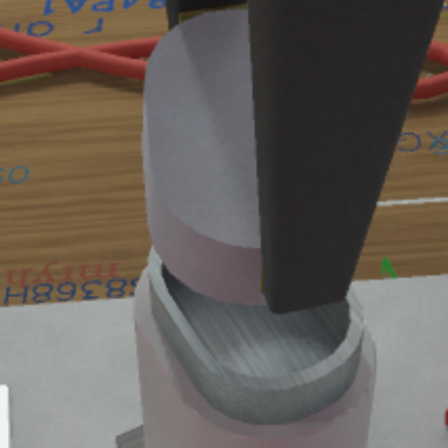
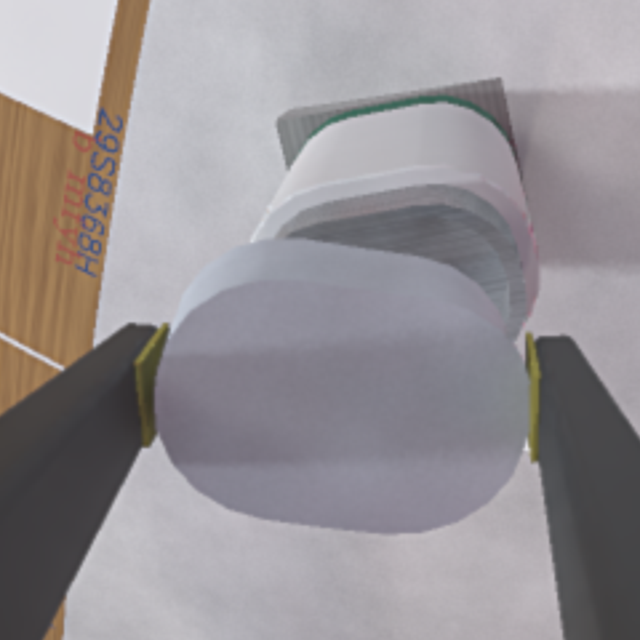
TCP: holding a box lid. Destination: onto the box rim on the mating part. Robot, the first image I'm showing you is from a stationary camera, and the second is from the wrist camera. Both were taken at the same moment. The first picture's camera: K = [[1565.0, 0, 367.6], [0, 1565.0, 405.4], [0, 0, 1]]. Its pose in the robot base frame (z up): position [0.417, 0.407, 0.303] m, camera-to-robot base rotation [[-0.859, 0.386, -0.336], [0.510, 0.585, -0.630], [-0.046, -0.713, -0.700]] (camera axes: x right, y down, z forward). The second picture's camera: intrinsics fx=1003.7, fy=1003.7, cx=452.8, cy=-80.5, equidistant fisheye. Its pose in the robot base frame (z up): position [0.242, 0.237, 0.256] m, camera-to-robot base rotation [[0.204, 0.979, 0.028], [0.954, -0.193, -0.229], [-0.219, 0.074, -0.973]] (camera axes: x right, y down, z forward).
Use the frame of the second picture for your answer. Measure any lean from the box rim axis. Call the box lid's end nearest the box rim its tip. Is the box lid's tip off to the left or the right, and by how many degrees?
The left, 7°
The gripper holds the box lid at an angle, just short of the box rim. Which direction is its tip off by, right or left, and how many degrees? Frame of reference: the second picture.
Left, 7 degrees
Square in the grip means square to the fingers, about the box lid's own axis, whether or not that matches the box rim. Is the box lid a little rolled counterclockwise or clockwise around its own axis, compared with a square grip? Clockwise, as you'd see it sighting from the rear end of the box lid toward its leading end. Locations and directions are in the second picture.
clockwise
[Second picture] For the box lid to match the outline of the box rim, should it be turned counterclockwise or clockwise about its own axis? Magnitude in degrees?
counterclockwise, 22°
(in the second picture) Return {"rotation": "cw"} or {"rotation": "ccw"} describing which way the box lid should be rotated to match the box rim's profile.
{"rotation": "ccw"}
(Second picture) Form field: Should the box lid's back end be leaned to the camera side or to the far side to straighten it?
The back end should be leaned 4° to the far side.
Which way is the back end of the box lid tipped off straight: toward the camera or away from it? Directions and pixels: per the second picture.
The back end is tipped toward the camera.
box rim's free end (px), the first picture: (255, 289)
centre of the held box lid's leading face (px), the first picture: (249, 185)
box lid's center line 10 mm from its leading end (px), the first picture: (253, 156)
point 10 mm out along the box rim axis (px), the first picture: (255, 260)
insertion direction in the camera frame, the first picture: [-0.07, 0.56, 0.83]
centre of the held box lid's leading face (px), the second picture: (340, 361)
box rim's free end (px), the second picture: (388, 304)
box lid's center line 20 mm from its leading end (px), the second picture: (344, 415)
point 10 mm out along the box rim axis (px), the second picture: (385, 326)
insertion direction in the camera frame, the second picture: [-0.01, -0.03, 1.00]
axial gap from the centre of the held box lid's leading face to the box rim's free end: 26 mm
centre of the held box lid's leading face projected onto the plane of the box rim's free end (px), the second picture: (353, 302)
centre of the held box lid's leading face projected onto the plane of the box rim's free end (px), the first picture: (248, 266)
